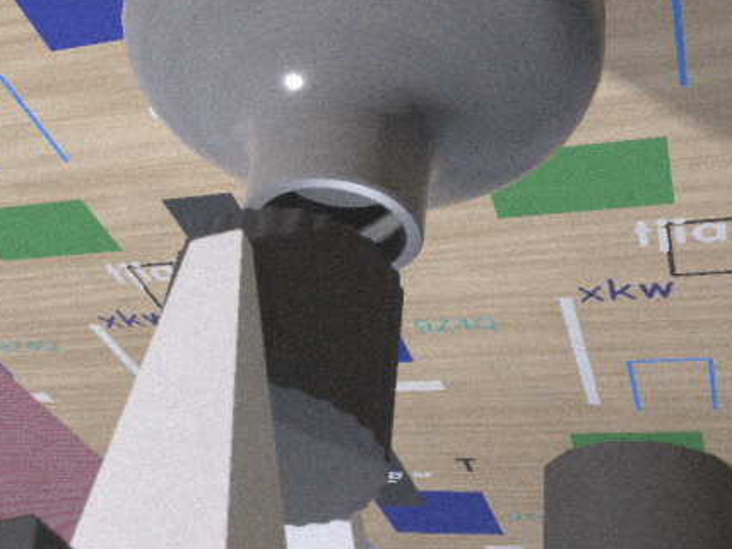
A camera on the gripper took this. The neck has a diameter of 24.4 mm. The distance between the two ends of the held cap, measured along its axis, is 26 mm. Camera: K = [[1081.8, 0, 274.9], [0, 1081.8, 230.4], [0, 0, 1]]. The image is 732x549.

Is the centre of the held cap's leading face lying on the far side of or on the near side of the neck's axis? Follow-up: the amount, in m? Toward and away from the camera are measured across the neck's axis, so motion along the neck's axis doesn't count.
0.0016 m to the far side

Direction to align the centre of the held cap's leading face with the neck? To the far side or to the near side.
near side

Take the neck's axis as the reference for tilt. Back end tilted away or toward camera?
toward

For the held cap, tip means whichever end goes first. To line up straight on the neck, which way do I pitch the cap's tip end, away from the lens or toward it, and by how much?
Toward the lens, 9°

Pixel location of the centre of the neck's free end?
(330, 233)

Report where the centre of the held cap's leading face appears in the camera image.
(287, 288)

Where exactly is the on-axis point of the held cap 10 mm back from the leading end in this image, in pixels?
(276, 350)

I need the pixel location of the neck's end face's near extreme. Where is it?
(340, 180)

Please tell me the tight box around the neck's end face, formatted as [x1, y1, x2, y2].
[243, 178, 419, 281]

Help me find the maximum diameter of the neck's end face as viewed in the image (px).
178

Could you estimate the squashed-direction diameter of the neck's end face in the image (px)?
100

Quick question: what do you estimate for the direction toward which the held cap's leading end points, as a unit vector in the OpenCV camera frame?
[0.15, -0.71, 0.69]

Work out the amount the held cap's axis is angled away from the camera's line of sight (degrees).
50

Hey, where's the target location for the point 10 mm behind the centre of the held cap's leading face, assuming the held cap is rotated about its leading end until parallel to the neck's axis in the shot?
(276, 357)
